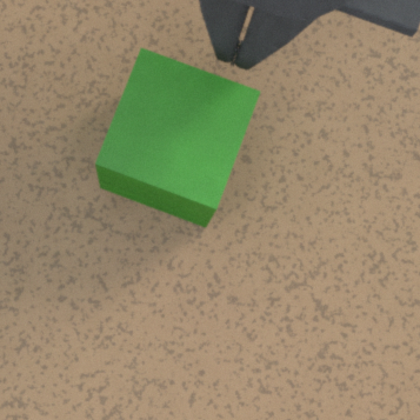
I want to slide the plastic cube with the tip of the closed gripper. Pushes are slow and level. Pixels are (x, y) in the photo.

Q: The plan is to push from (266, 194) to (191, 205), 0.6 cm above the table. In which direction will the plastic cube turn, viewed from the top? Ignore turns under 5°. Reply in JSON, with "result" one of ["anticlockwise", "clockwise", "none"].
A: {"result": "clockwise"}
